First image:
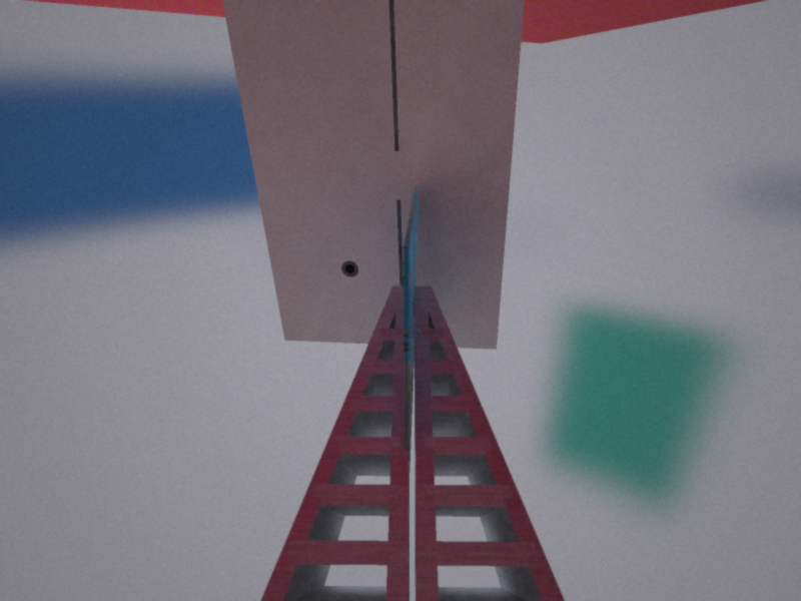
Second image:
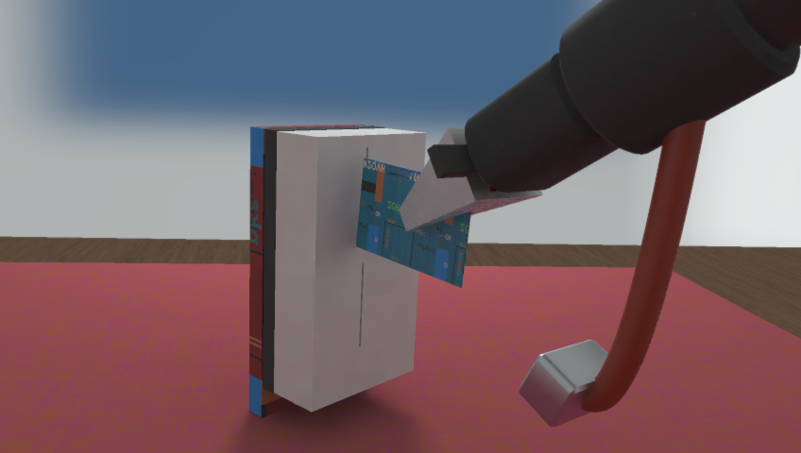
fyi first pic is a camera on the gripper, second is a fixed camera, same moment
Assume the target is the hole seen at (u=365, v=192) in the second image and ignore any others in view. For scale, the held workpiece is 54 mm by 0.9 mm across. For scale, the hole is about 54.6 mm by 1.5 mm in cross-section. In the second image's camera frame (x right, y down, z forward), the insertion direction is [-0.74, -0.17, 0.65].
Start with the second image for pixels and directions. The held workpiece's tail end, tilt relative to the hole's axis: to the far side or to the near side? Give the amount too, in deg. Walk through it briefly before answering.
If it were straight, the held workpiece would be seen about 46° from end-on
It's seen about 42° from end-on
Its tail end leans 46 - 42 = 4° to the near side, so its tip points to the far side
Answer: near side, 4°
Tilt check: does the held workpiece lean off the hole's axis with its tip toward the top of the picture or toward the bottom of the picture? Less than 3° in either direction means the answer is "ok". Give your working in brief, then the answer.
Tip at (360, 202)
50 mm back along its center line: (418, 221)
If it were straight, that would be at (424, 216)
The difference has a component of 6.3 px toward the bottom of the picture
At about 1.82 px/mm, that's 6.3 / 1.82 = 3.5 mm
Its tail end leans asin(3.5 / 50) = 4° that way, so its tip points toward the top of the picture
Answer: up
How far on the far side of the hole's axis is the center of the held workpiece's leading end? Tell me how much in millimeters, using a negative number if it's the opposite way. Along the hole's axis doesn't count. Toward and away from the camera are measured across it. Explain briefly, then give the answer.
The second image: tip at (360, 202), hole at (365, 192)
The first image: tip at (415, 258), hole at (401, 270)
Let g be the gap along the axis, d the offset away from the second image's camera, and s the offset downward in the second image
s ≈ 6.5 mm
In the second image it looks -2.1 mm out along the axis: 0.72 g + 0.69 d - 0.01 s = -2.1
In the first image it looks 3.6 mm across the axis (right is positive): -0.99 d - 0.14 s = 3.6
Solving: g = 1.5 mm, d = -4.6 mm
Answer: -4.6
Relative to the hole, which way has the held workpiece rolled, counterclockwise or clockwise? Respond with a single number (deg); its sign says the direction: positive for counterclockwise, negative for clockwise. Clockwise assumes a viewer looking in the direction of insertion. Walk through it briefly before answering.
Across its tip, its midline runs from (356, 244) to (364, 160)
Matched to the hole, that would run from (357, 244) to (363, 160)
So it's rolled about 1° clockwise
Answer: -1
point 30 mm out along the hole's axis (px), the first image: (388, 302)
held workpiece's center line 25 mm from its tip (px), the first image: (414, 280)
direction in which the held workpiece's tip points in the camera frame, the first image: [0.04, -0.38, 0.92]
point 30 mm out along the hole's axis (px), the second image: (402, 200)
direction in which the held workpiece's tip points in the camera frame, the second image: [-0.68, -0.23, 0.70]
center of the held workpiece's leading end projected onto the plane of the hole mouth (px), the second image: (358, 202)
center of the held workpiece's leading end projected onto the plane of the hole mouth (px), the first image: (416, 257)
